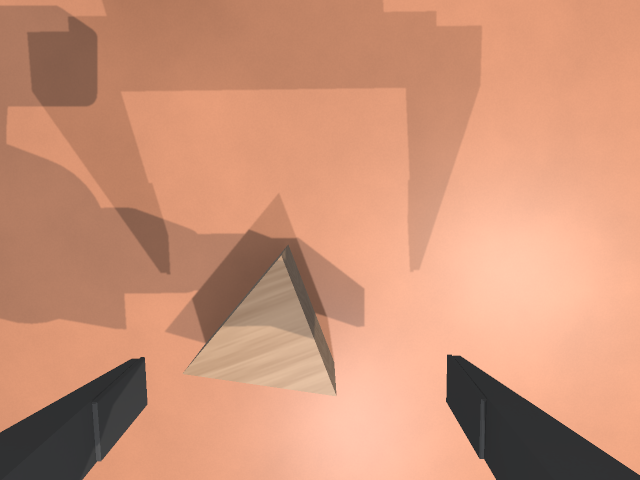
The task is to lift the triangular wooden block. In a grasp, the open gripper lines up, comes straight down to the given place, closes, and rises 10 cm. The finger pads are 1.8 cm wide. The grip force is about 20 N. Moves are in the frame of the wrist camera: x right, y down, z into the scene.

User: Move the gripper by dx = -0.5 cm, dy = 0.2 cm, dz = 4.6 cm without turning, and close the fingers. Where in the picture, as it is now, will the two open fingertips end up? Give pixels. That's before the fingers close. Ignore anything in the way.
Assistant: [173, 352] and [405, 350]

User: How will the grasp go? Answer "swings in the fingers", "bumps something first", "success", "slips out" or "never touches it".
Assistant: success
